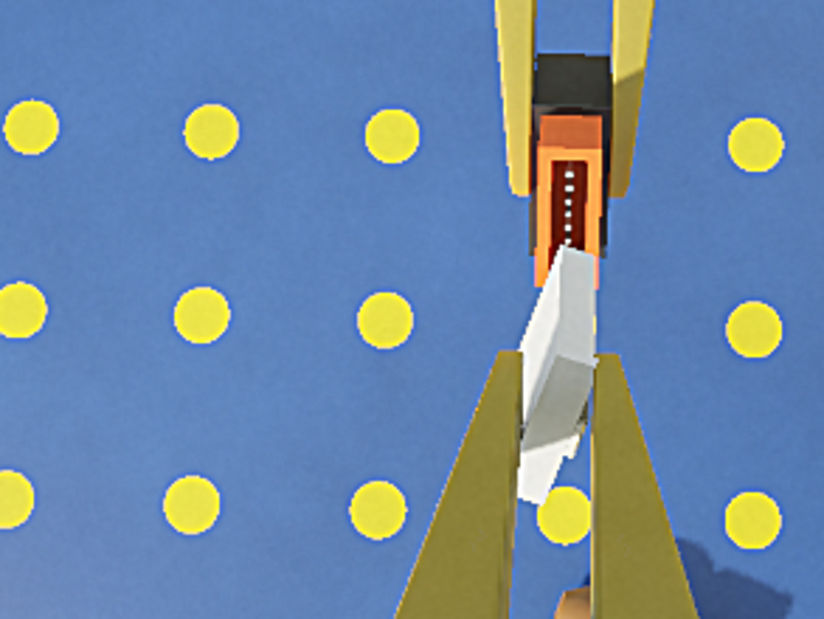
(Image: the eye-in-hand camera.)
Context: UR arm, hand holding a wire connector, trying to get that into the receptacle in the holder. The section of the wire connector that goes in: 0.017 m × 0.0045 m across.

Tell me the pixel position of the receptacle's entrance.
(568, 219)
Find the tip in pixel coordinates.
(555, 305)
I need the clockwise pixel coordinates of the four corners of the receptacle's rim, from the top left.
(551, 160), (588, 161), (584, 277), (548, 276)
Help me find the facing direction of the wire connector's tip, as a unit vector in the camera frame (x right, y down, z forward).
[0.02, -0.31, 0.95]
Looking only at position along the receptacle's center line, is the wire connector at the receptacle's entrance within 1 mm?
no
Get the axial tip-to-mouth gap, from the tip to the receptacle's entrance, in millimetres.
17.3
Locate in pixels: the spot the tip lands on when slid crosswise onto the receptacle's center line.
(566, 275)
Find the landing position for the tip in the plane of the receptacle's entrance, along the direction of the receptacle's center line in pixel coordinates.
(557, 246)
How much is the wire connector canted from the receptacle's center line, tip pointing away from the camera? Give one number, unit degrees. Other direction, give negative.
0.0
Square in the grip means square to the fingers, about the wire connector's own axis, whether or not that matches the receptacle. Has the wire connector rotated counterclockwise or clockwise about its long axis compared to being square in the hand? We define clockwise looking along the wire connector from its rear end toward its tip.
clockwise
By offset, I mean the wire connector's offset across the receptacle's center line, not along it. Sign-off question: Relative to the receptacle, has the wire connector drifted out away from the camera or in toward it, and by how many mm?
Out away from the camera, 4.3 mm
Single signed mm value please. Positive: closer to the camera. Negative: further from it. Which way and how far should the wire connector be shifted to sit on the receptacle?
4.3
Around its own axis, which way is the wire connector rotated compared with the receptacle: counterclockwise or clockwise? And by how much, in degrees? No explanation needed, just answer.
18.3 deg clockwise
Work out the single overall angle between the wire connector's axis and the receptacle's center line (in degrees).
0.0
